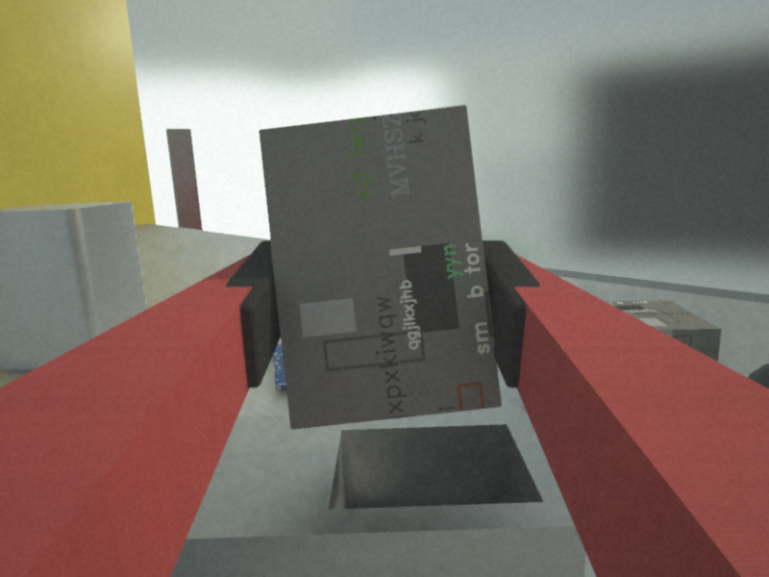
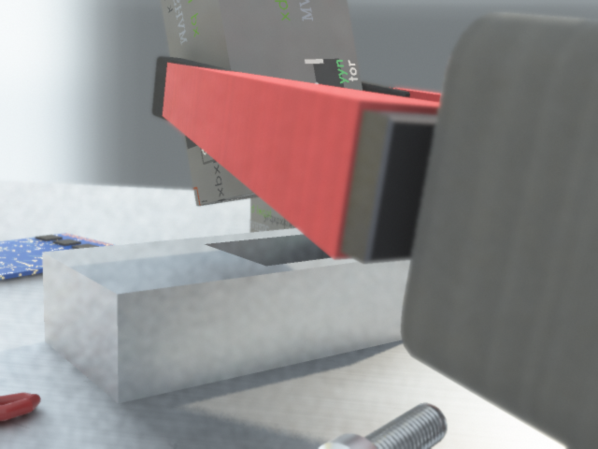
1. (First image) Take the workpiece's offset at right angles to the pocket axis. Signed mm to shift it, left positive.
-7.2 mm
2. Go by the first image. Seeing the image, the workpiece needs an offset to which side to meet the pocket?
The right
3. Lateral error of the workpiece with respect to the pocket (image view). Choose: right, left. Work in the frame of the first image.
Left
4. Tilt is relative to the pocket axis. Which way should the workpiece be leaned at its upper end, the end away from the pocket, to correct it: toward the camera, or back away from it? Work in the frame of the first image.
Toward the camera
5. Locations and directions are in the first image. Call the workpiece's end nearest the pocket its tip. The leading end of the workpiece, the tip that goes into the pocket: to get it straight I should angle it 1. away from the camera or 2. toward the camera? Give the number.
1
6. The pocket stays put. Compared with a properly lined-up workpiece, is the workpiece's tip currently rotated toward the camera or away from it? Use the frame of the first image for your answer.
The tip is rotated 14° toward the camera.
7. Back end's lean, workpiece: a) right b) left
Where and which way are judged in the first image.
b
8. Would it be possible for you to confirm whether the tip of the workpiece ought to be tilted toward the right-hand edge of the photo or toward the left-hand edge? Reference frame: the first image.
It ought to be tilted toward the left-hand edge.
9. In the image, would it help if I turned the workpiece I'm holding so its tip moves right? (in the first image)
No
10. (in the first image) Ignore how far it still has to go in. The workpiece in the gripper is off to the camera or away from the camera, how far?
To the camera, 4.0 mm.
